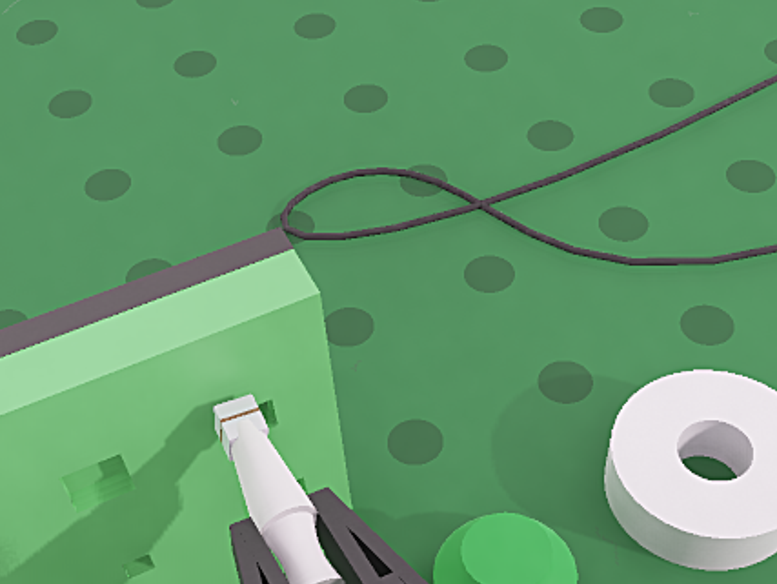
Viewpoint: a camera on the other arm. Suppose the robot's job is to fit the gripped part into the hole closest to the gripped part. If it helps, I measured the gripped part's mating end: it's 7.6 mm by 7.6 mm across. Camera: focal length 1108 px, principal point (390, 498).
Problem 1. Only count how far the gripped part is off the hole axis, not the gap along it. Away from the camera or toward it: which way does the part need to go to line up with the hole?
away

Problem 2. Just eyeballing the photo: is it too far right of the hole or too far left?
It's too far left.

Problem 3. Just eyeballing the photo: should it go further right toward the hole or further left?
It should go further right.

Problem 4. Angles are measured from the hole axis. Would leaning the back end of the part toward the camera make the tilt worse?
No

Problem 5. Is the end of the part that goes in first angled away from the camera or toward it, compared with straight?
toward
